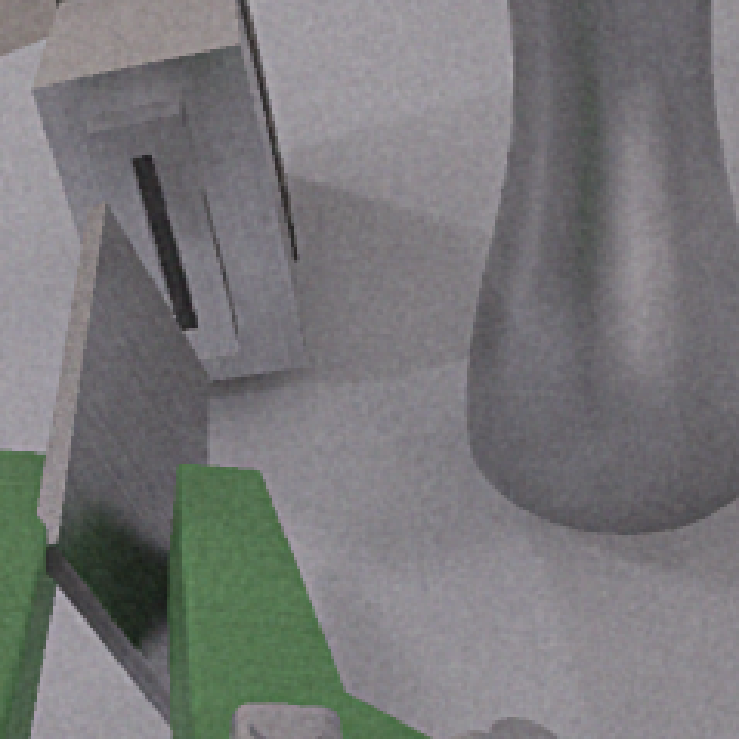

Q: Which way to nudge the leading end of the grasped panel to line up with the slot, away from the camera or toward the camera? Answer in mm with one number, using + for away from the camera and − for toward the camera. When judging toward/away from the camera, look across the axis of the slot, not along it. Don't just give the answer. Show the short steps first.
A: Tip at (151, 295), slot at (166, 248)
Gap along the axis ≈ 19.9 mm
Pushed straight in, it lands at (155, 227)
Its miss has a component of 20.2 px toward the camera
Scale that way ≈ 5.62 px/mm
Offset = 20.2 / 5.62 = 3.6 mm
=> 3.6

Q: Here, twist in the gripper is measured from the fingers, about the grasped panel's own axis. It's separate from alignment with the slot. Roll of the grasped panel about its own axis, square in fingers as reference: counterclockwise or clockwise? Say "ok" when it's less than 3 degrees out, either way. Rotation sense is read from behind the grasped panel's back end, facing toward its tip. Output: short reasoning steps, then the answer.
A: Across its tip, its midline runs from (142, 298) to (160, 291)
Square in the fingers, that would run from (141, 294) to (161, 296)
So it's rolled about 31° counterclockwise
=> counterclockwise

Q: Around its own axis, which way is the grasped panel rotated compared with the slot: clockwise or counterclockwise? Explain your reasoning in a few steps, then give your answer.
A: Across its tip, its midline runs from (142, 298) to (160, 291)
Matched to the slot, that would run from (142, 296) to (161, 293)
So it's rolled about 13° counterclockwise
=> counterclockwise

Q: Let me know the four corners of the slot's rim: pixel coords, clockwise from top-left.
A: (131, 160), (151, 156), (198, 329), (179, 332)

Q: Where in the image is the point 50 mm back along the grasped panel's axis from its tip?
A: (135, 541)

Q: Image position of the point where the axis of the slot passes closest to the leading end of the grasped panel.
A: (163, 317)

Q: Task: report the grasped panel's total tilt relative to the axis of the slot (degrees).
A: 1 degree
